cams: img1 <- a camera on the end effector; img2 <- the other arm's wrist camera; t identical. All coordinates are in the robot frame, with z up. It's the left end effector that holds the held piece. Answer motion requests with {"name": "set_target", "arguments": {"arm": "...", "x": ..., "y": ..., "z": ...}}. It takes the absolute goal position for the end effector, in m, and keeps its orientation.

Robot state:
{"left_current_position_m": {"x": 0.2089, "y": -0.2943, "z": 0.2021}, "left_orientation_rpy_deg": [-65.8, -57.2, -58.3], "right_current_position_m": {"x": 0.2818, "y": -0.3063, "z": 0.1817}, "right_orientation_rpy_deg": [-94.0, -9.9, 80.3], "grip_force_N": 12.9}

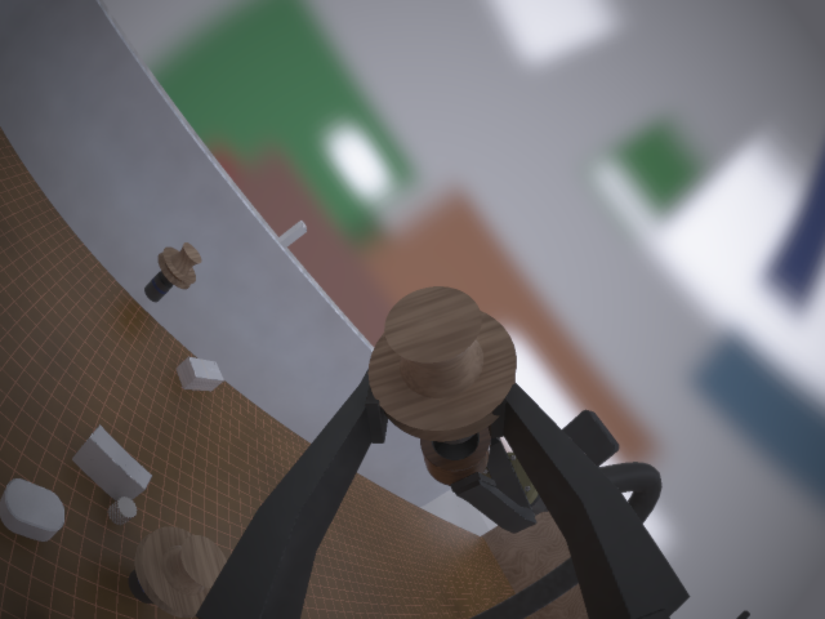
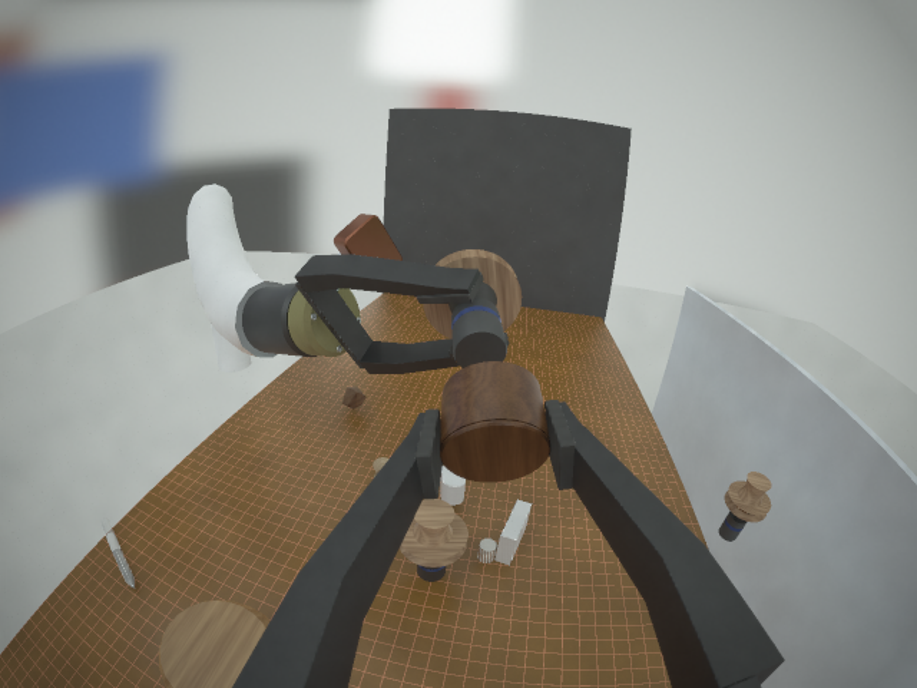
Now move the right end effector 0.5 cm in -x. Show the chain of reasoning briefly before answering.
Now at {"x": 0.2818, "y": -0.3063, "z": 0.1817}
Move by {"x": -0.0050, "y": 0.0000, "z": 0.0000}
x: 0.2818 - 0.0050 = 0.2768
y: -0.3063 + 0.0000 = -0.3063
z: 0.1817 + 0.0000 = 0.1817
Answer: {"name": "set_target", "arguments": {"arm": "right", "x": 0.2768, "y": -0.3063, "z": 0.1817}}
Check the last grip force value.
12.9 N
